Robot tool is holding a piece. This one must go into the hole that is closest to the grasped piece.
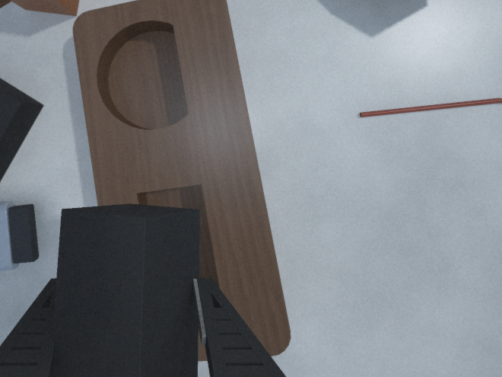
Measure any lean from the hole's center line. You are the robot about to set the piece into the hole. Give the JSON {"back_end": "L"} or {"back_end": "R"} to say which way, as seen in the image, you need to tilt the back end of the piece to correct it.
{"back_end": "R"}
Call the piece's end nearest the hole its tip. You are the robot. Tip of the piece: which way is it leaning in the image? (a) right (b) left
a
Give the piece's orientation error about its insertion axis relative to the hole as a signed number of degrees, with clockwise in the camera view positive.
10°
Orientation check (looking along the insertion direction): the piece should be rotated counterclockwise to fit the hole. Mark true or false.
True
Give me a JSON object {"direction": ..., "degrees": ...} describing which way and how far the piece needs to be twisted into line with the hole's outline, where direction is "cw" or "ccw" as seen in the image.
{"direction": "ccw", "degrees": 10}
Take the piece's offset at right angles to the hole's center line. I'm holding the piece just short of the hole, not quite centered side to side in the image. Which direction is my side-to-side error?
Leftward.
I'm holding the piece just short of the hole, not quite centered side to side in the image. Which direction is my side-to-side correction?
Rightward.
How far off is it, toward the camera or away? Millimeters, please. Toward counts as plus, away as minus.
-2.6 mm
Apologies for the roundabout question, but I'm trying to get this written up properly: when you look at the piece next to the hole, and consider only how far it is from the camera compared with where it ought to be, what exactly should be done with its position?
Move it closer to the camera
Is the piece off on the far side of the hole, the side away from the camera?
Yes
